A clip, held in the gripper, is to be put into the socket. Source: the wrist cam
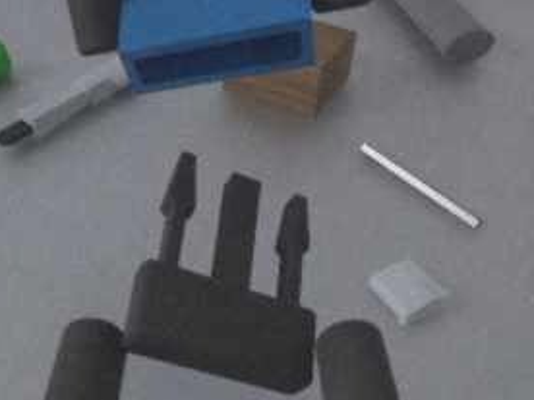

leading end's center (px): (242, 182)
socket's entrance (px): (217, 59)
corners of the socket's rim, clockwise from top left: (131, 60), (300, 29), (303, 58), (142, 86)
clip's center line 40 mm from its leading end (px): (219, 361)
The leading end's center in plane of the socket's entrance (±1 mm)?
no
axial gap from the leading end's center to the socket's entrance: 16.4 mm
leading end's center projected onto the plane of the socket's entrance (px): (242, 119)
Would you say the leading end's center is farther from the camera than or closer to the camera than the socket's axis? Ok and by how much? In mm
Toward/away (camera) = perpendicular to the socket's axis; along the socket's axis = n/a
farther, 15.5 mm
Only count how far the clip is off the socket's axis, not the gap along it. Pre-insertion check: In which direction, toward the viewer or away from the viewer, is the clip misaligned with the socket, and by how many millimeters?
Away from the viewer, 15.5 mm
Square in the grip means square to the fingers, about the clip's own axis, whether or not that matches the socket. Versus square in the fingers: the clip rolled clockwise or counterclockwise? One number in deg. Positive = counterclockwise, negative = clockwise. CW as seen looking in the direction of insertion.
-23
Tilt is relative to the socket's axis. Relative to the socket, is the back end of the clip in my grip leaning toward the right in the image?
No
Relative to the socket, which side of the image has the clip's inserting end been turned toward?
Right
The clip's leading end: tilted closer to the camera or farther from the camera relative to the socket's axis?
farther
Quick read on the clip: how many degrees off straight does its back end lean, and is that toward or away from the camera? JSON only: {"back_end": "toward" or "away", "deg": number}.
{"back_end": "toward", "deg": 2}
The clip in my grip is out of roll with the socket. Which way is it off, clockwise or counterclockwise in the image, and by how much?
Clockwise, by 34°.
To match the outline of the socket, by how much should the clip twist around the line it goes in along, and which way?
Anticlockwise, 34°.
